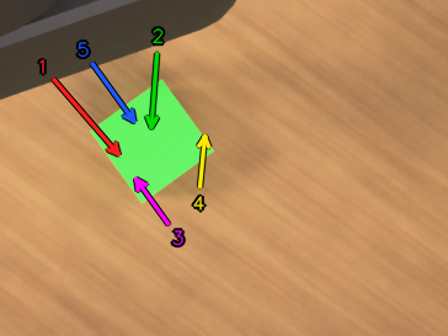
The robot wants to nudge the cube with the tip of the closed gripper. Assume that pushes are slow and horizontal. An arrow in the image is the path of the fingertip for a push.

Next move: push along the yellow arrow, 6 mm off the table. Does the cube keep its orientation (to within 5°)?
No
